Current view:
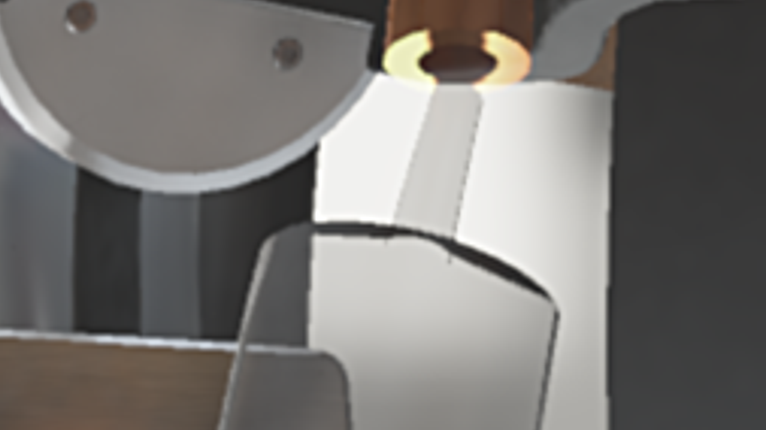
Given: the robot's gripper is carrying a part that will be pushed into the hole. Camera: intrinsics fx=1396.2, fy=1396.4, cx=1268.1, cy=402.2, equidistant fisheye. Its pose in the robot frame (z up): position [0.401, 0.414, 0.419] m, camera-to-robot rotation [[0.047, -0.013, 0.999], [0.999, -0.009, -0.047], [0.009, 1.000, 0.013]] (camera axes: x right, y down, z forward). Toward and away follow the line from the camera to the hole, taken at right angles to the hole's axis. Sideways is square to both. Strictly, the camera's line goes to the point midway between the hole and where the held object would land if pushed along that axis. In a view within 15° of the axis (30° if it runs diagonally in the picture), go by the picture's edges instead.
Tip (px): (458, 95)
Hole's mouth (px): (457, 63)
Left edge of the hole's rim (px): (415, 62)
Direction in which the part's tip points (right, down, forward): [-0.02, -0.94, 0.34]

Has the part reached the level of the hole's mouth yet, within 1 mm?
Yes
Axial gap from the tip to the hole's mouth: 0.06 cm
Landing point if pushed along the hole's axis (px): (458, 87)

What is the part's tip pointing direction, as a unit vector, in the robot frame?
[0.35, -0.02, -0.94]

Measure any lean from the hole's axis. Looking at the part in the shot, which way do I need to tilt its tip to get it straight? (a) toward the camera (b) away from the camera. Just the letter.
a

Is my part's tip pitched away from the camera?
Yes.

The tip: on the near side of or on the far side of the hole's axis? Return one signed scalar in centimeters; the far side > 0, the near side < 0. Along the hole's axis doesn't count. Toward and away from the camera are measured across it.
+0.41

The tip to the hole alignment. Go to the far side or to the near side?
Near side

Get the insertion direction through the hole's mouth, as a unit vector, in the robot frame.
[0.17, -0.14, -0.98]

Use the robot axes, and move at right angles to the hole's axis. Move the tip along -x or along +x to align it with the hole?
-x

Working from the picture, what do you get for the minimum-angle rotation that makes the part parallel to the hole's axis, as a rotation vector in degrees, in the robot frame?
[-6, 11, -3]

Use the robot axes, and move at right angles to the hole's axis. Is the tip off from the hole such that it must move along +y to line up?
Yes
